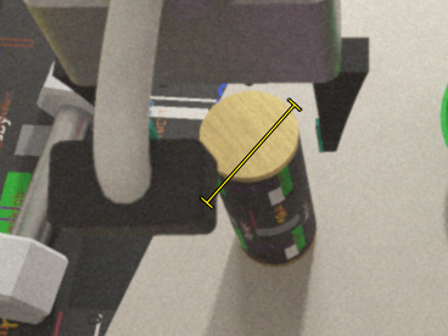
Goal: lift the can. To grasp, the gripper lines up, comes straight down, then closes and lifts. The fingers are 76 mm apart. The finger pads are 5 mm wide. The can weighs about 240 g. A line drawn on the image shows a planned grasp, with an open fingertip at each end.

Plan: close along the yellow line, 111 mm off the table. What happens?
It's held firmly, and lifts cleanly.
